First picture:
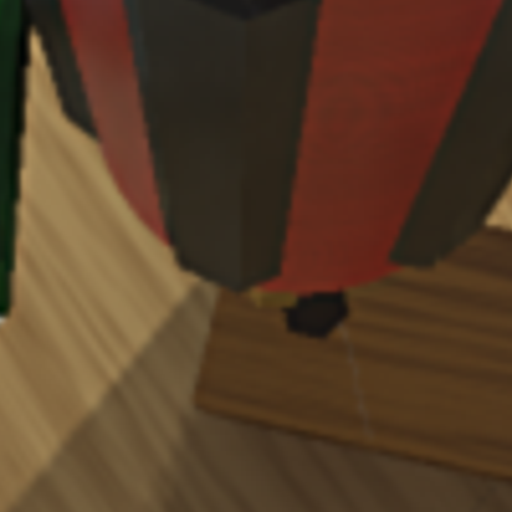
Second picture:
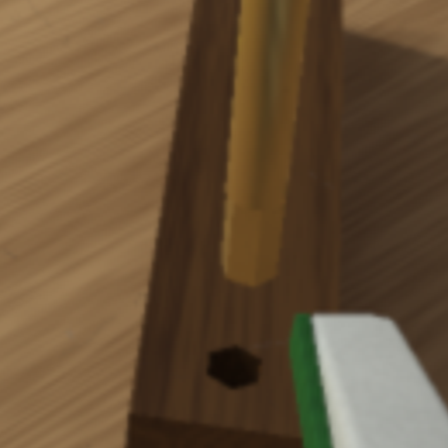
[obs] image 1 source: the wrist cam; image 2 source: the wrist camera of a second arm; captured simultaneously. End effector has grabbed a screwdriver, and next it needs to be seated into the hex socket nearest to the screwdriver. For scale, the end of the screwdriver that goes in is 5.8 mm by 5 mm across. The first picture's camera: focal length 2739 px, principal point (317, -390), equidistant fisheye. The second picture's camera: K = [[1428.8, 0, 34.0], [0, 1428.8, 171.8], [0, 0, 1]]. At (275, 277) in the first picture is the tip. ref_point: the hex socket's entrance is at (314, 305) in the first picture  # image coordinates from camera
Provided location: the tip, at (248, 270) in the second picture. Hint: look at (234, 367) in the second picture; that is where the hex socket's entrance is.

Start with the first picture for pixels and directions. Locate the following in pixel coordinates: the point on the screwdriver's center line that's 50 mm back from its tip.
(286, 188)
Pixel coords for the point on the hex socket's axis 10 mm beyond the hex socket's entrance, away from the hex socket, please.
(312, 296)
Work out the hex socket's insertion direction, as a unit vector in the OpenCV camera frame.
[0.01, 0.32, 0.95]
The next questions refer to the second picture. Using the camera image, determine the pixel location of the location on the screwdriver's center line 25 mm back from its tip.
(269, 59)
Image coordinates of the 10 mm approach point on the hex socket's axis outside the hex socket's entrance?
(244, 302)
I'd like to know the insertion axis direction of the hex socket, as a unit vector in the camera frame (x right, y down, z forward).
[-0.02, 0.77, 0.64]
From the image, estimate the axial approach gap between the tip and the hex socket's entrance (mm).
18 mm
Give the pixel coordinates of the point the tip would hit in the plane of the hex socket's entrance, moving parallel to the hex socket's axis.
(230, 388)
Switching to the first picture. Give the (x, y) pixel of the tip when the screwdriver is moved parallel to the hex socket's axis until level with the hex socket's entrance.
(280, 294)
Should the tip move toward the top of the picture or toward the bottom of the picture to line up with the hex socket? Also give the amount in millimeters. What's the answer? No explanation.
Down, 1 mm
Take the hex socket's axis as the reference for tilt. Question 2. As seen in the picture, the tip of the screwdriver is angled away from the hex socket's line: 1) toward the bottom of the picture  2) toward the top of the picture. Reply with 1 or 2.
1
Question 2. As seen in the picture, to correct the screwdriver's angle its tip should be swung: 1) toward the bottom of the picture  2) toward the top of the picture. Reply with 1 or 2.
2
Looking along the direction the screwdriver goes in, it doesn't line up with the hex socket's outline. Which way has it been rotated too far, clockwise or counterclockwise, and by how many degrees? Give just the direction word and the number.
counterclockwise 13
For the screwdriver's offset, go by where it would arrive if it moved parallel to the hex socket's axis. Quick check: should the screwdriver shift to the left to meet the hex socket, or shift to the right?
It should shift to the right.
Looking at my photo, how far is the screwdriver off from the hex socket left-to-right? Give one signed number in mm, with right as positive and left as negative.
-3 mm
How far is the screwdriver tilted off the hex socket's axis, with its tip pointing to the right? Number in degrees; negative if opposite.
-3
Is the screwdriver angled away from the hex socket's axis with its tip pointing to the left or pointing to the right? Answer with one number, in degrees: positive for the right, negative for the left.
-3
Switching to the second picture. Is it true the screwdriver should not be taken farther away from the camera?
No
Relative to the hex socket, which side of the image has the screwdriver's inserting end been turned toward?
Right
